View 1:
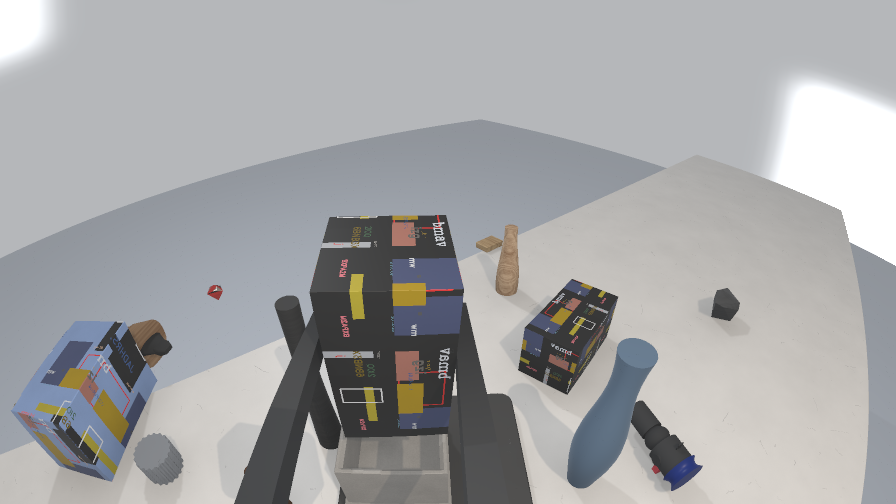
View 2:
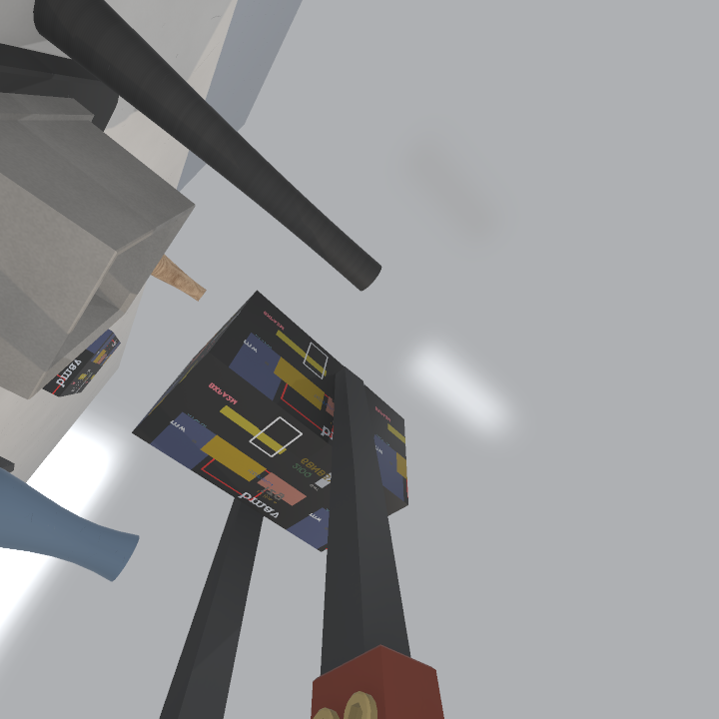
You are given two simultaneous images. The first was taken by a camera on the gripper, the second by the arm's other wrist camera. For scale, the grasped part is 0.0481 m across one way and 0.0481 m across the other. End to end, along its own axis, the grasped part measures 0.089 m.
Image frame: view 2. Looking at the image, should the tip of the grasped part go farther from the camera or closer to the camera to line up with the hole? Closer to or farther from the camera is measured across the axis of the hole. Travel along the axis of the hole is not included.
closer
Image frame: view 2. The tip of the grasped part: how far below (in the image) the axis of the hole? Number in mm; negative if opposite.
4.6
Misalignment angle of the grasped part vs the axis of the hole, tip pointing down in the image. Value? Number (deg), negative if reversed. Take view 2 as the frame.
-5
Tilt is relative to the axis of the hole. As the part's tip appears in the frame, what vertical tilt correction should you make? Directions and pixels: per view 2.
Tip tilted down
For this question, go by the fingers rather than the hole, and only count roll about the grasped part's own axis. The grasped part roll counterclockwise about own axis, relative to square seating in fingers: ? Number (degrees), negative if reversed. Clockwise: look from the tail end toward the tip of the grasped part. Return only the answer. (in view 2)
5
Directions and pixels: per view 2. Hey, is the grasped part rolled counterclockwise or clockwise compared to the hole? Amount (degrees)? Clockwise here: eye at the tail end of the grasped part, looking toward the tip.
4° counterclockwise
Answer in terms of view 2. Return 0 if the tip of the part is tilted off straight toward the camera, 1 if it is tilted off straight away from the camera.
1
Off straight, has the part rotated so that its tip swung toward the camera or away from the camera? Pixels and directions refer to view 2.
Away from the camera
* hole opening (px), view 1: (392, 428)
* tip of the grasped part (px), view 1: (394, 395)
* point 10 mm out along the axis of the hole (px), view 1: (390, 418)
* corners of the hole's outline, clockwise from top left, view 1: (353, 394), (437, 393), (440, 467), (342, 466)
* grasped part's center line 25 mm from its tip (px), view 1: (392, 364)
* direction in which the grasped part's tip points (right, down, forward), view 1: [-0.06, 0.83, 0.55]
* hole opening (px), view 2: (121, 291)
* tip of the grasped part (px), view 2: (198, 356)
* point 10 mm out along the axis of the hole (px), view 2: (149, 309)
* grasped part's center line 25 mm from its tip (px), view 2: (252, 396)
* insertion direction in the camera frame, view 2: [-0.74, -0.56, -0.38]
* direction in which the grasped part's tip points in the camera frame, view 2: [-0.70, -0.63, -0.34]
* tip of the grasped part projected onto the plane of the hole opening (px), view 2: (113, 303)
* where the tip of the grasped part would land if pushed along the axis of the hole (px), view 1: (400, 431)
